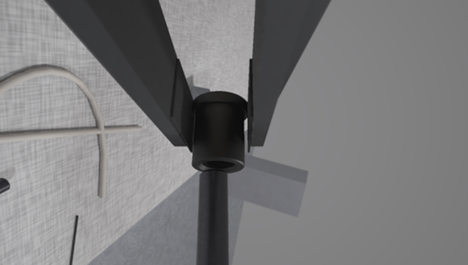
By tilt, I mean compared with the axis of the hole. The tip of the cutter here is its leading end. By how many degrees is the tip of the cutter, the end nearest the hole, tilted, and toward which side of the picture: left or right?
2° to the left

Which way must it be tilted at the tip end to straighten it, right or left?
right

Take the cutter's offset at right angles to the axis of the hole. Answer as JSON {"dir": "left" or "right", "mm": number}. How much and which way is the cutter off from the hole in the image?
{"dir": "left", "mm": 1.5}

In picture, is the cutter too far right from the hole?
No

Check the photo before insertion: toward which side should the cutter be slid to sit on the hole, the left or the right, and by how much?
The right, 1.5 mm
